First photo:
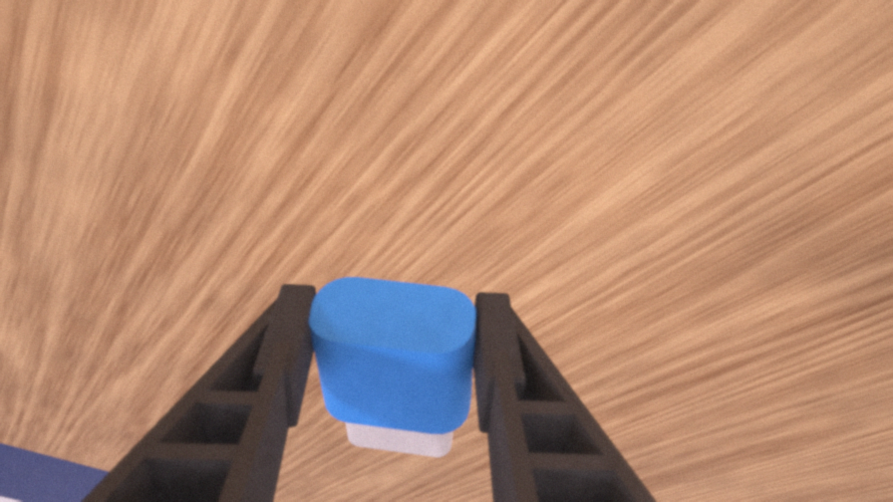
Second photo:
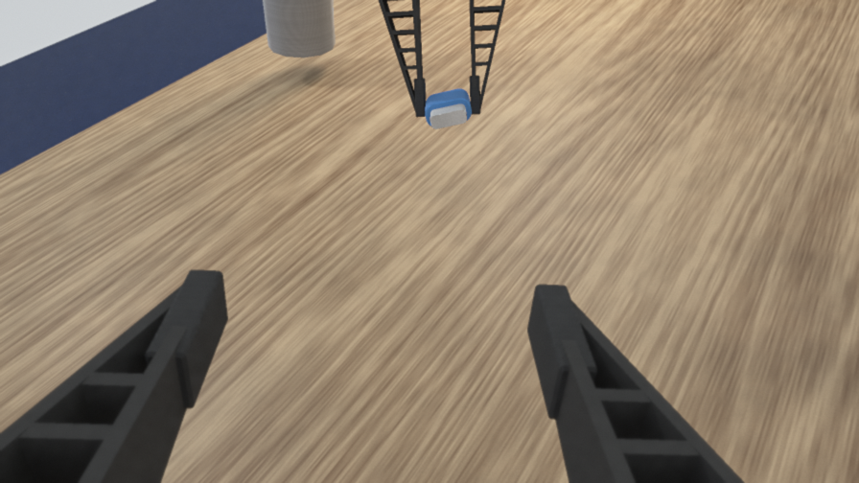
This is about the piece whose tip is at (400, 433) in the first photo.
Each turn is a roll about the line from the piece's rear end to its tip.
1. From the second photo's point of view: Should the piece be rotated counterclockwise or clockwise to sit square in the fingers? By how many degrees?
clockwise, 9 deg

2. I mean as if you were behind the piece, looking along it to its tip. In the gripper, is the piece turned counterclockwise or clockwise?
clockwise

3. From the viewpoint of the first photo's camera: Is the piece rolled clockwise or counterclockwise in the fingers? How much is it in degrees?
clockwise, 9 deg

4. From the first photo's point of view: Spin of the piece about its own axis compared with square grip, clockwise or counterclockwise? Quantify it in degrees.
clockwise, 9 deg
